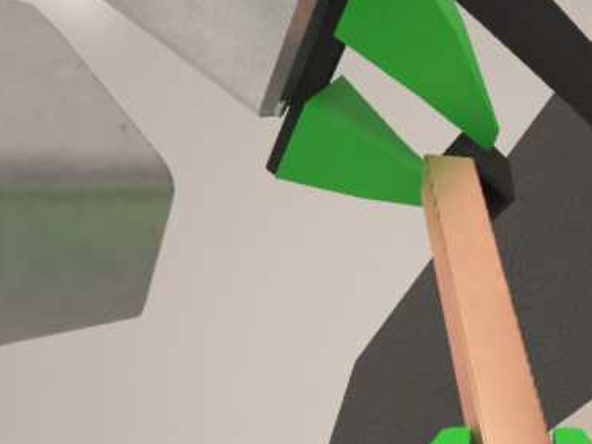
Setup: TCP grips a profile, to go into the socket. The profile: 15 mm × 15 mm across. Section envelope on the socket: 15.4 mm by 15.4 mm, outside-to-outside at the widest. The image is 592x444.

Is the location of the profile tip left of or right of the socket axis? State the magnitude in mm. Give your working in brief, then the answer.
Leading end at (446, 178), socket at (475, 200)
Gap along the axis ≈ 2.2 mm
Pushed straight in, it lands at (446, 174)
Its miss has a component of 27.2 px left
Scale that way ≈ 3.16 px/mm
Offset = 27.2 / 3.16 = 8.6 mm
So: left, 8.6 mm
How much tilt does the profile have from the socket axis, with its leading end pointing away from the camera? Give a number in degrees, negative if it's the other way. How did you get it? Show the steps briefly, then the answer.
Leading end at (446, 178)
50 mm back along its center line: (476, 307)
If it were straight, that would be at (448, 292)
The difference has a component of 17.7 px farther from the camera
At about 2.92 px/mm, that's 17.7 / 2.92 = 6.1 mm
Its back end leans asin(6.1 / 50) = 7° that way, so its leading end points closer to the camera
So: -7
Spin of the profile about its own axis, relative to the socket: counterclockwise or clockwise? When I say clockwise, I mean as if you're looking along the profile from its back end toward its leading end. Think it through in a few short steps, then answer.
Across its leading end, its midline runs from (422, 177) to (470, 180)
Matched to the socket, that would run from (427, 164) to (464, 191)
So it's rolled about 34° counterclockwise
So: counterclockwise
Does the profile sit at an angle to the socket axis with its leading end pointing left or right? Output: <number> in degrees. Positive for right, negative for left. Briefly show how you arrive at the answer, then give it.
Leading end at (446, 178)
50 mm back along its center line: (476, 307)
If it were straight, that would be at (448, 292)
The difference has a component of 27.5 px right
At about 3.92 px/mm, that's 27.5 / 3.92 = 7.0 mm
Its back end leans asin(7.0 / 50) = 8° that way, so its leading end points left
So: -8
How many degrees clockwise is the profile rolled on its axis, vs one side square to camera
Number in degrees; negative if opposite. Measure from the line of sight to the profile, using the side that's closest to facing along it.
+18
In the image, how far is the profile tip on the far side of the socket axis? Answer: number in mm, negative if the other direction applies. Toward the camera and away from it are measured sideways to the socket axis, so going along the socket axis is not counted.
-8.6
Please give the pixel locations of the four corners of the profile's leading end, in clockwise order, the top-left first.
(424, 153), (474, 158), (467, 201), (420, 198)
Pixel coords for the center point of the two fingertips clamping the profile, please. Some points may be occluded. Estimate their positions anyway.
(512, 431)
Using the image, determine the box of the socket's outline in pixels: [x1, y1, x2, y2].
[441, 168, 508, 229]
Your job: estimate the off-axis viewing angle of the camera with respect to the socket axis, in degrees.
33°
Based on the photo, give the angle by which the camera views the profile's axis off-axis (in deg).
38°
